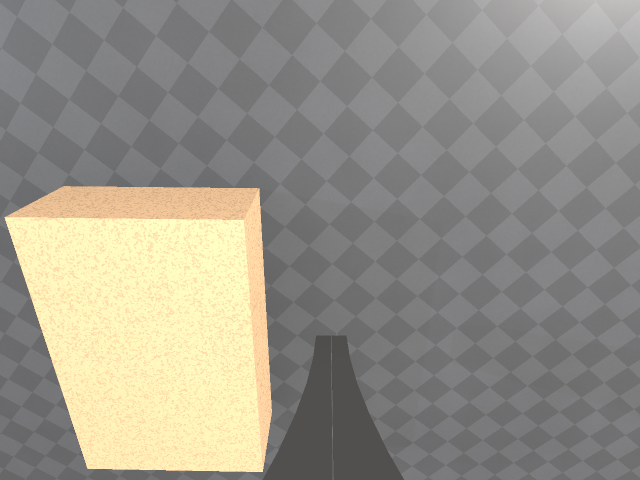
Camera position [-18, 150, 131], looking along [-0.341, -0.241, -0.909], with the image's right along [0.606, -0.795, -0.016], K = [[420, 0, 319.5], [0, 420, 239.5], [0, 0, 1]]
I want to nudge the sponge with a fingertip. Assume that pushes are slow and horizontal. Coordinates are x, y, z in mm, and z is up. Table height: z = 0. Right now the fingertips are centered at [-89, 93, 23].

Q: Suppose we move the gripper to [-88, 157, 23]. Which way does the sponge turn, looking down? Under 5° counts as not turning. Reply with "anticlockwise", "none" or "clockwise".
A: anticlockwise

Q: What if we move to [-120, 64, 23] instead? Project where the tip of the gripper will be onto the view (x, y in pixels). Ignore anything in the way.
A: [343, 447]
